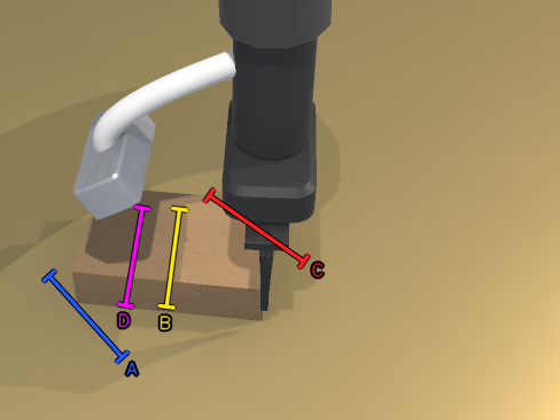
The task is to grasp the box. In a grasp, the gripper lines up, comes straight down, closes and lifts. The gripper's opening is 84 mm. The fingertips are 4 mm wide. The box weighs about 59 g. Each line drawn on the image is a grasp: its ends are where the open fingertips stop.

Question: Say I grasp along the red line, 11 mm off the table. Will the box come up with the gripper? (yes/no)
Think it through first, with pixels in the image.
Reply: Open fingertips: (209, 195) and (303, 261)
Way in: clear.
The fingers overlap it by 17 mm from their tips.
They meet a corner or a slope.
That's too steep for friction to hold.
Answer: no
